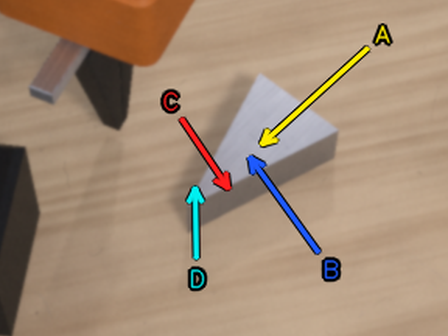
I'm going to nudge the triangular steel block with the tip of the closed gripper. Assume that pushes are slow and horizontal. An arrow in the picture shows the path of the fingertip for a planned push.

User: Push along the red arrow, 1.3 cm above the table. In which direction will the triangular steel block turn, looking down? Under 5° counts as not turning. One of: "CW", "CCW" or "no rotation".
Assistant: CCW
